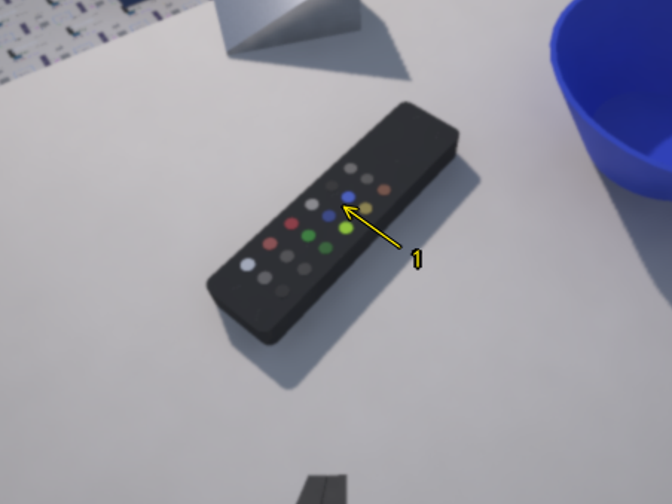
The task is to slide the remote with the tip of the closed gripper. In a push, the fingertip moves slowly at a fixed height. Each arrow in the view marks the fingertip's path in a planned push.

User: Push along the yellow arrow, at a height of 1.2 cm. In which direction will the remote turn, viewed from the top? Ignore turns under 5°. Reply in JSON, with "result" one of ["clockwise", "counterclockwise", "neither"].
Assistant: {"result": "neither"}
